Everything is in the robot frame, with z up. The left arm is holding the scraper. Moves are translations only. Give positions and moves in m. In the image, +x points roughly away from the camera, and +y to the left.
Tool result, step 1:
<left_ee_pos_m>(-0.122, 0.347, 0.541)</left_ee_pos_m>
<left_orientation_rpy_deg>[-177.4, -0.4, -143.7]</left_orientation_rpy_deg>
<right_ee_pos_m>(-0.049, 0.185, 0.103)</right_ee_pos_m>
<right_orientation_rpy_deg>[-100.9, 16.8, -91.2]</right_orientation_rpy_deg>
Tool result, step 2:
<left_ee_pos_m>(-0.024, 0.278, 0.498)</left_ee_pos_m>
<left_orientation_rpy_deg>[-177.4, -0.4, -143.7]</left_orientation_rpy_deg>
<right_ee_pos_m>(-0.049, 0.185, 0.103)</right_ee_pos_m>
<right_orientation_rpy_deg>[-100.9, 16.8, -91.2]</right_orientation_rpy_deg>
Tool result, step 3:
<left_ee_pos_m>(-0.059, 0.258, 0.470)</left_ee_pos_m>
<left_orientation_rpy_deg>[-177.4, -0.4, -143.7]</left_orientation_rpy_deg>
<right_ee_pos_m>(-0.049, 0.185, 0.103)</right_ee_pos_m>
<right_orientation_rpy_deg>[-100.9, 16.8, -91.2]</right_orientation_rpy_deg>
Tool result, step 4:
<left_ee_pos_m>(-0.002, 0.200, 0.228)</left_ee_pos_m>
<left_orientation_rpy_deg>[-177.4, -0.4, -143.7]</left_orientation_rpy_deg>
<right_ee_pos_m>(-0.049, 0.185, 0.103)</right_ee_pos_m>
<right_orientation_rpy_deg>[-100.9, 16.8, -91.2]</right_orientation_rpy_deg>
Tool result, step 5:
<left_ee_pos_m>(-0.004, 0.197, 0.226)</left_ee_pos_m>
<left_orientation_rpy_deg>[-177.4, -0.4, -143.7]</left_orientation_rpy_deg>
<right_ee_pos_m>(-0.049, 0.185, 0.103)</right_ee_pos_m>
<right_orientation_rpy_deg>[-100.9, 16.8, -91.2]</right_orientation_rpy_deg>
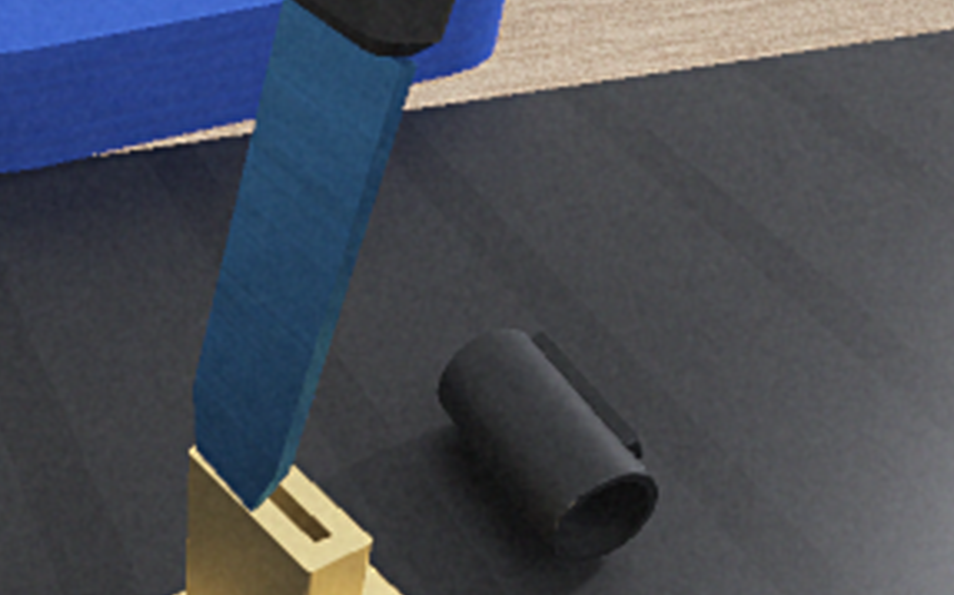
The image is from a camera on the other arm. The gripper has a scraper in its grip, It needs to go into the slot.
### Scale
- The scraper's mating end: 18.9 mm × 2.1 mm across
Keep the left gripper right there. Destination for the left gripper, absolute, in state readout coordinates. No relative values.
(-0.004, 0.197, 0.226)
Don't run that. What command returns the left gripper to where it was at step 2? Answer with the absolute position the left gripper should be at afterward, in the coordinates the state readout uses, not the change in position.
(-0.024, 0.278, 0.498)
